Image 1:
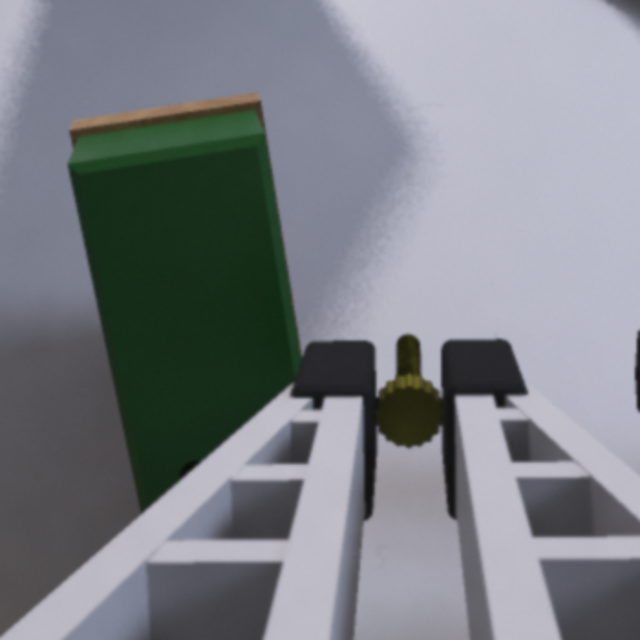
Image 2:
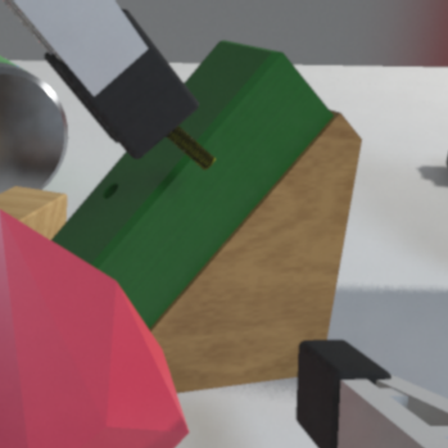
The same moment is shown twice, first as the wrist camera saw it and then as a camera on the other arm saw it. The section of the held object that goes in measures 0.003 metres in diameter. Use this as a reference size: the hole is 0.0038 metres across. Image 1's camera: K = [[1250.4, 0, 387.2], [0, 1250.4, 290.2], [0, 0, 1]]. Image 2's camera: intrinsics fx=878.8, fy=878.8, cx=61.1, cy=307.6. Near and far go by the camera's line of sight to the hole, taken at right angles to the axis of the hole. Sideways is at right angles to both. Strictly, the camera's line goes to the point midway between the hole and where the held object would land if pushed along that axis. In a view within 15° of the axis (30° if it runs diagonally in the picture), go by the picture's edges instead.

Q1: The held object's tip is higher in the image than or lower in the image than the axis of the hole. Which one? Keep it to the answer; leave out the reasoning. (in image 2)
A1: Higher
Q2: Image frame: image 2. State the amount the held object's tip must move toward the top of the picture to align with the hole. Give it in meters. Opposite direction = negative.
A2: -0.0164
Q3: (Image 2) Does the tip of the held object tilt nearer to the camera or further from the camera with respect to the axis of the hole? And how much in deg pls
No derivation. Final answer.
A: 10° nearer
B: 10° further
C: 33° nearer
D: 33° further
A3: A
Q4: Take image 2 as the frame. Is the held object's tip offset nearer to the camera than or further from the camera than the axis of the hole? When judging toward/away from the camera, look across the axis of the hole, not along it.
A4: Nearer
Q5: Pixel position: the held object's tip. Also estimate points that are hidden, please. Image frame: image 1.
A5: (408, 344)
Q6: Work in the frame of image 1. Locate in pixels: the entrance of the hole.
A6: (195, 476)
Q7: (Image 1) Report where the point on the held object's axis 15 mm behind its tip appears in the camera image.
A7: (408, 398)
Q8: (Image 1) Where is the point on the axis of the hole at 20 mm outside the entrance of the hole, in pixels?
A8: (198, 556)
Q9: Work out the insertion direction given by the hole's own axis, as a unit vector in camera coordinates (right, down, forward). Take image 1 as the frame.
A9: [-0.16, -0.28, 0.95]
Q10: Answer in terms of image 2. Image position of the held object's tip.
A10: (209, 163)
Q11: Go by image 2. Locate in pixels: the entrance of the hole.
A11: (110, 190)
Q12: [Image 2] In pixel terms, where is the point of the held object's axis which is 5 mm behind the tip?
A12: (189, 146)
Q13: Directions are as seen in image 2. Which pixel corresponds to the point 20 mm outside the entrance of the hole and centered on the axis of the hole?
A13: (43, 128)
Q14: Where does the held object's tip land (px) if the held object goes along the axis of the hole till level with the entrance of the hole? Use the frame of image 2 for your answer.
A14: (218, 173)
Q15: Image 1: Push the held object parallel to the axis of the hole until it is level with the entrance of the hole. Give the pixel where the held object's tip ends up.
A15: (404, 337)
